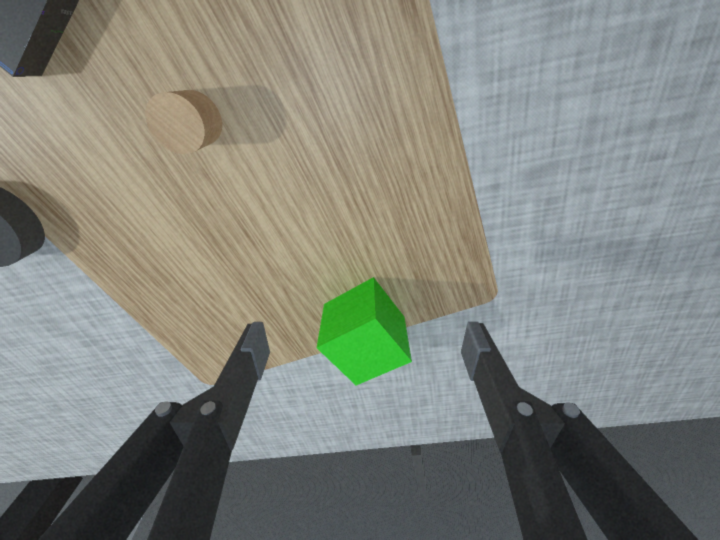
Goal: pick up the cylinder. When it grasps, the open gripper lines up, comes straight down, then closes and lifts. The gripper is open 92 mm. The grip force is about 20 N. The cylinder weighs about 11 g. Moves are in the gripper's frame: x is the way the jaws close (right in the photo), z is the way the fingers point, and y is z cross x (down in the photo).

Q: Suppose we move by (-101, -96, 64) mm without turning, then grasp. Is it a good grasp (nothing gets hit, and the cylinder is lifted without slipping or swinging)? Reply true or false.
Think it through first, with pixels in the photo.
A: Open fingertips: (60, 98) and (249, 96)
Their height above the table: 35 mm
Way in: clear.
Between the pads: nothing. They close 10 mm short of it.
Answer: false
